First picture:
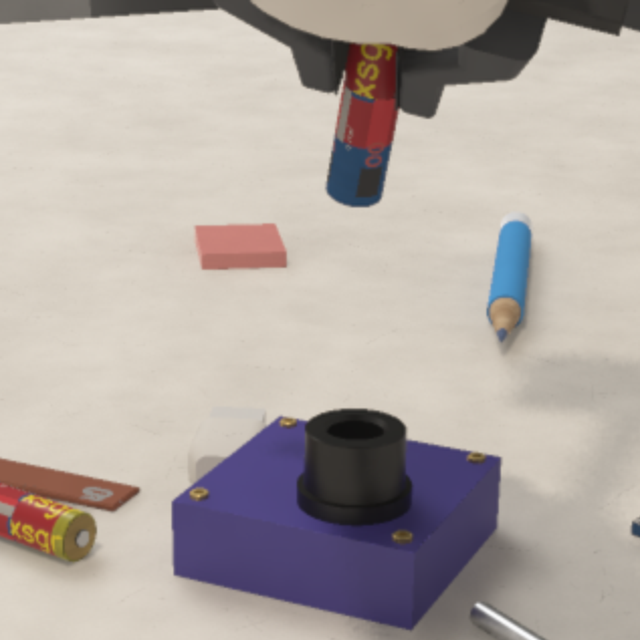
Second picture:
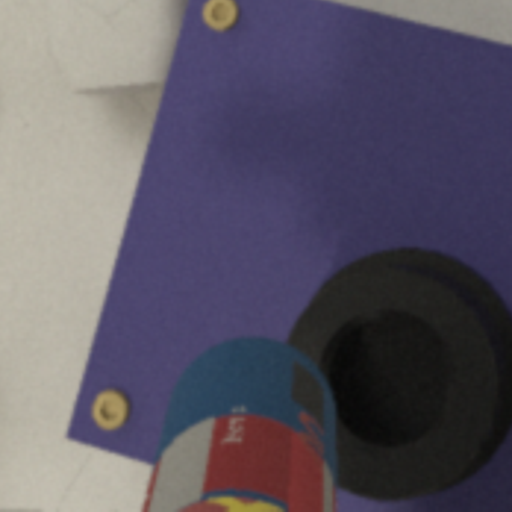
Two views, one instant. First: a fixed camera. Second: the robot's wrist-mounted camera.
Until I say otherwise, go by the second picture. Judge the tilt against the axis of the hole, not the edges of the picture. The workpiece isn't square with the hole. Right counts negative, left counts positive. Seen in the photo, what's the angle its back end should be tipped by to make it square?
10°
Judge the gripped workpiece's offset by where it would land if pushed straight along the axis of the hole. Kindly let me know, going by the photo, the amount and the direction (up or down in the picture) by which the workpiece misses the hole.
Up, 3 mm
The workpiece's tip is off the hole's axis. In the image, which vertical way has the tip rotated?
Up
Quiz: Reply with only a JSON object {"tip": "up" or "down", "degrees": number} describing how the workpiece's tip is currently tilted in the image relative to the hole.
{"tip": "up", "degrees": 15}
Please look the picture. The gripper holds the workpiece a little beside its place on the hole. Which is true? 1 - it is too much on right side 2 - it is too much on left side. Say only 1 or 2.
2
